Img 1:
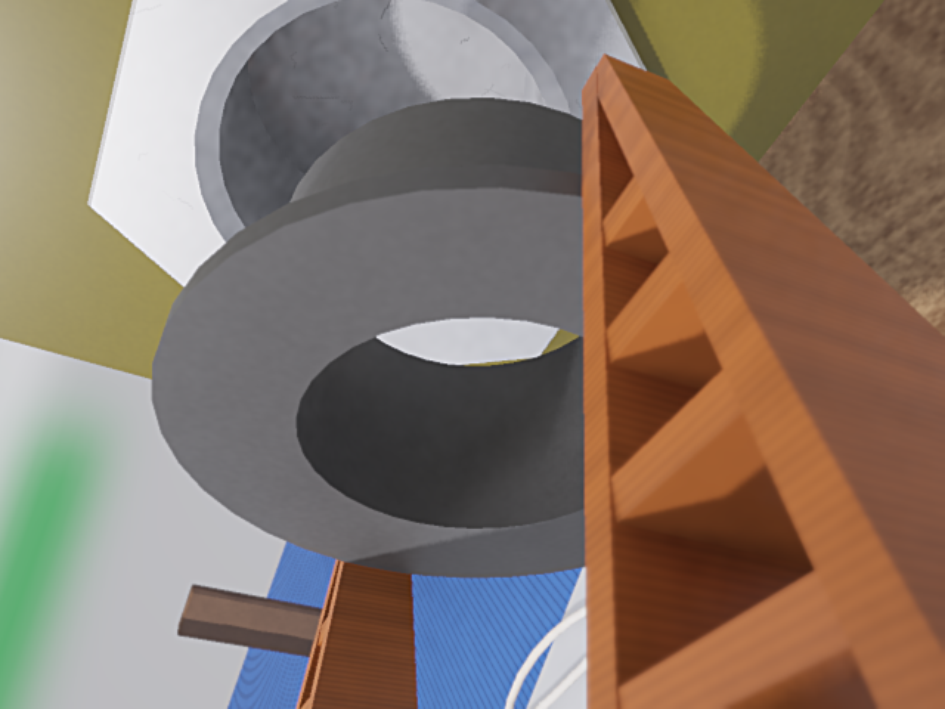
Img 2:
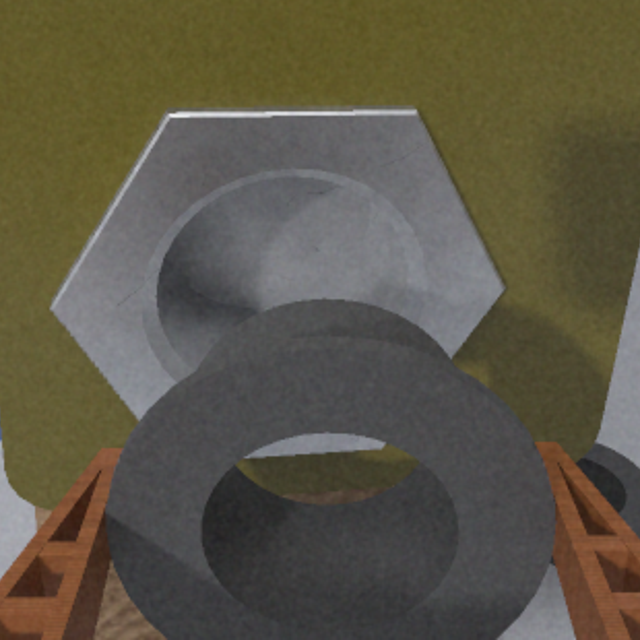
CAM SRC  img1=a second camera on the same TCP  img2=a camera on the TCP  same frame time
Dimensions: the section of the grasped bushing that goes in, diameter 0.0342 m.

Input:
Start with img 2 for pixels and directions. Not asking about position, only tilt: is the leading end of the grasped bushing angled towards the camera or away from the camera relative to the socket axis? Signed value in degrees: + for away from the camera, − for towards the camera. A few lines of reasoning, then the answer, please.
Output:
Leading end at (326, 420)
10 mm back along its center line: (328, 479)
If it were straight, that would be at (342, 479)
The difference has a component of 3.5 px towards the camera
At about 6.84 px/mm, that's 3.5 / 6.84 = 0.5 mm
Its rear end leans asin(0.5 / 10) = 3° that way, so its leading end points away from the camera
=> +3
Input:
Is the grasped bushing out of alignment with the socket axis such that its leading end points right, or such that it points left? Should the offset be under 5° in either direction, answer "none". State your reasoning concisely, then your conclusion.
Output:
Leading end at (326, 420)
10 mm back along its center line: (328, 479)
If it were straight, that would be at (342, 479)
The difference has a component of 14.3 px left
At about 8.99 px/mm, that's 14.3 / 8.99 = 1.6 mm
Its rear end leans asin(1.6 / 10) = 9° that way, so its leading end points right
=> Right
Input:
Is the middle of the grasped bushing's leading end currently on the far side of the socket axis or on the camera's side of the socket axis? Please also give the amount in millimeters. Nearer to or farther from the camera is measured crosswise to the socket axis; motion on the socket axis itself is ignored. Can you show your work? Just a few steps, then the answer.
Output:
Img 2: leading end at (326, 420), socket at (286, 299)
Img 1: leading end at (477, 270), socket at (390, 178)
Let g be the gap along the axis, d the offset away from img 2's camera, and s the offset to the right in img 2
s ≈ 0.9 mm
In img 2 it looks 15.1 mm out along the axis: 0.55 g + 0.83 d - 0.01 s = 15.1
In img 1 it looks 7.6 mm across the axis (right is positive): 0.99 d + 0.14 s = 7.6
Solving: g = 16.1 mm, d = 7.5 mm
=> Far side, 7.5 mm
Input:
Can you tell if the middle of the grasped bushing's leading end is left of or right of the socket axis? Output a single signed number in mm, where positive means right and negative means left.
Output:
+0.9
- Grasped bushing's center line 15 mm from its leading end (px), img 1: (478, 405)
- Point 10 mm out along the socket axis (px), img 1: (390, 231)
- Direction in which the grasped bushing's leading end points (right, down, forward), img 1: [0.00, -0.76, 0.65]
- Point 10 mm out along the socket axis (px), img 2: (298, 343)
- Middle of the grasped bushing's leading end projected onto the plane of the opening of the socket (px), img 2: (305, 342)
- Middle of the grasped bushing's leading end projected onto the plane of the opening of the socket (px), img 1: (463, 181)
